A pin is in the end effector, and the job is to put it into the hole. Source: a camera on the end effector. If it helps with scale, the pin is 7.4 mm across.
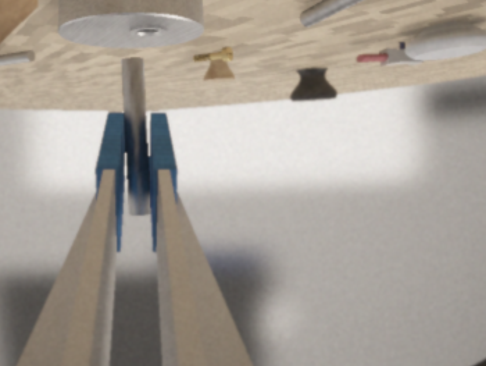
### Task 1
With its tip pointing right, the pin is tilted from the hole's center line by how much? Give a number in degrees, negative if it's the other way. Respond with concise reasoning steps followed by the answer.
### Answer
Tip at (132, 59)
30 mm back along its center line: (137, 153)
If it were straight, that would be at (133, 153)
The difference has a component of 3.5 px right
At about 3.18 px/mm, that's 3.5 / 3.18 = 1.1 mm
Its tail end leans asin(1.1 / 30) = 2° that way, so its tip points left
Answer: -2

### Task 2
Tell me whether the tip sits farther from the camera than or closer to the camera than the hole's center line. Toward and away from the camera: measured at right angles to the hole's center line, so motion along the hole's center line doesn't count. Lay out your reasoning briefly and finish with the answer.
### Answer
Tip at (132, 59), hole at (148, 32)
Gap along the axis ≈ 9.7 mm
Pushed straight in, it lands at (132, 29)
Its miss has a component of 3.1 px closer to the camera
Scale that way ≈ 0.7 px/mm
Offset = 3.1 / 0.7 = 4.4 mm
Answer: closer

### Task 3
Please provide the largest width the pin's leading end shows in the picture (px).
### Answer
23 px

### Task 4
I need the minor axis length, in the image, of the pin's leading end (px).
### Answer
4 px

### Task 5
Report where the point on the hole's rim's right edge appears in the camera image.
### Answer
(159, 32)

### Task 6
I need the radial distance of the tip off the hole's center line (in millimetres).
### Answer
7.0 mm
